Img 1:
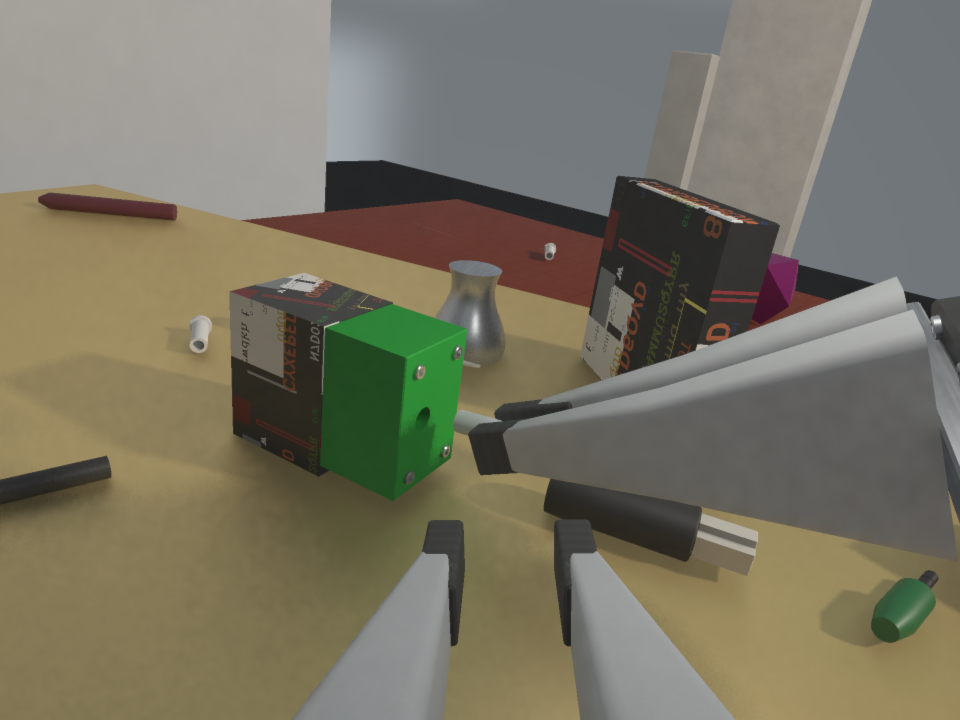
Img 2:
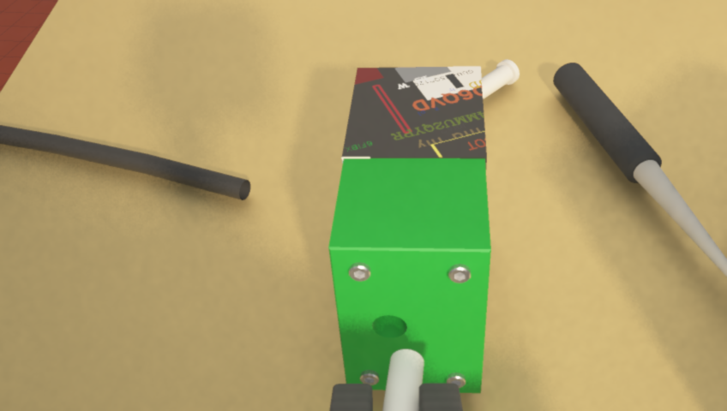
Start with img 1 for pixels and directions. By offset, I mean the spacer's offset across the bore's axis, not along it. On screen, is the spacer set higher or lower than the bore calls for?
higher

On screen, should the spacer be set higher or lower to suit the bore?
lower

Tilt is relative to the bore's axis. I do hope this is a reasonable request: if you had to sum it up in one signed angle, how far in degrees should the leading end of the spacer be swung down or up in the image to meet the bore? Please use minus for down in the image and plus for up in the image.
+5°

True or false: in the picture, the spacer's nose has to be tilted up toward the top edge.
True

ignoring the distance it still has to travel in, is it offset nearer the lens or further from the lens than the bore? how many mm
further from the lens, 2.5 mm

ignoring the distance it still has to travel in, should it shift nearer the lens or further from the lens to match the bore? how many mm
nearer the lens, 2.5 mm

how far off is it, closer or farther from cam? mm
farther, 2.5 mm

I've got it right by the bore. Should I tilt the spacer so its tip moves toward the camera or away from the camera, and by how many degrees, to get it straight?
Tip toward the camera, 7°

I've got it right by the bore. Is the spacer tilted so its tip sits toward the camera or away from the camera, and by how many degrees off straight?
Tip away from the camera, 7°

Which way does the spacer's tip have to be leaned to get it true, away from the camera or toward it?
Toward
